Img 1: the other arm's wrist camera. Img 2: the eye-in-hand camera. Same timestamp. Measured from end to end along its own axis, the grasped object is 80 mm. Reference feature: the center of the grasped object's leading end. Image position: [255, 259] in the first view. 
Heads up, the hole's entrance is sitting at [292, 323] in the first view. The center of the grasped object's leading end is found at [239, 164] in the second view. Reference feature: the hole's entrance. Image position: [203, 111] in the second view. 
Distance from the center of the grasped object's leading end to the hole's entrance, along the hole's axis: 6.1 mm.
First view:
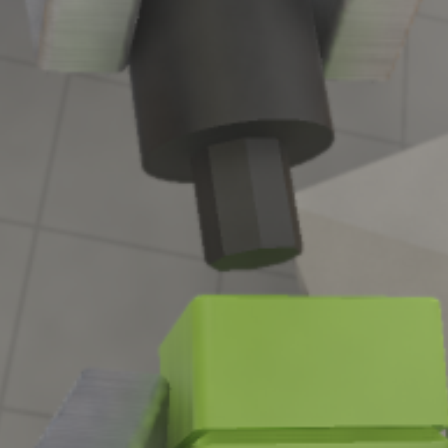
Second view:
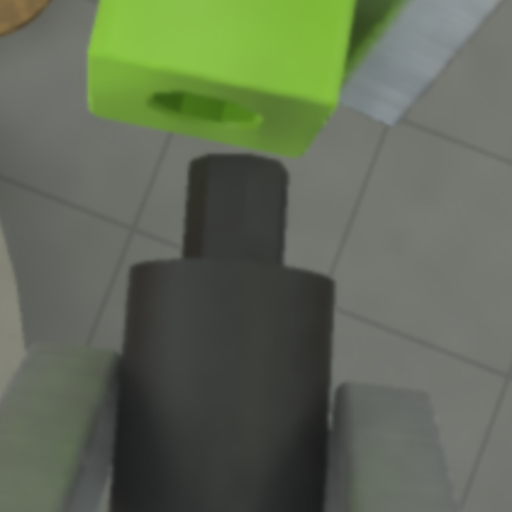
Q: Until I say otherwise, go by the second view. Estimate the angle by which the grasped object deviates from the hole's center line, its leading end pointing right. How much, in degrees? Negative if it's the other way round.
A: -7.0
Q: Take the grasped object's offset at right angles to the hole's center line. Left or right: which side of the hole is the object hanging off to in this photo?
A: right
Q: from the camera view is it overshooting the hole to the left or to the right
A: to the right
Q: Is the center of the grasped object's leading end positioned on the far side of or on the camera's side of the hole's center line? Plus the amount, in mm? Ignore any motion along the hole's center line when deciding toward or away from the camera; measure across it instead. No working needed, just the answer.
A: 4.0 mm to the camera's side
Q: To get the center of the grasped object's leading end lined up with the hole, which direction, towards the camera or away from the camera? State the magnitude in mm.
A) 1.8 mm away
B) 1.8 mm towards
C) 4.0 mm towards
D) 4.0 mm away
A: D
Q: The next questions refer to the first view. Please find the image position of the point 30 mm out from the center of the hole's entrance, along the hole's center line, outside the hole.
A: [280, 77]
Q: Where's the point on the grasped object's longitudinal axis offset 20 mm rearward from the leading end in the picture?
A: [229, 91]
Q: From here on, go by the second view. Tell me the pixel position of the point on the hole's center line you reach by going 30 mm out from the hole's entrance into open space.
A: [149, 375]
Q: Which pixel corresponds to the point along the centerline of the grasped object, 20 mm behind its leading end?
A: [227, 348]
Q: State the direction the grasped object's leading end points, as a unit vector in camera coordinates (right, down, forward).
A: [0.07, -0.96, 0.27]
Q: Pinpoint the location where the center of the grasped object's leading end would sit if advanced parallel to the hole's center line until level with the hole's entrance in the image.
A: [249, 111]
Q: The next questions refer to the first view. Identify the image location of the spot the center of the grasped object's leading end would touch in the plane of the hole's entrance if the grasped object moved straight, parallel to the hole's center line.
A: [257, 314]
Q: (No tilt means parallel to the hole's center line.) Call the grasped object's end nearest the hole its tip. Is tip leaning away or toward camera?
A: away
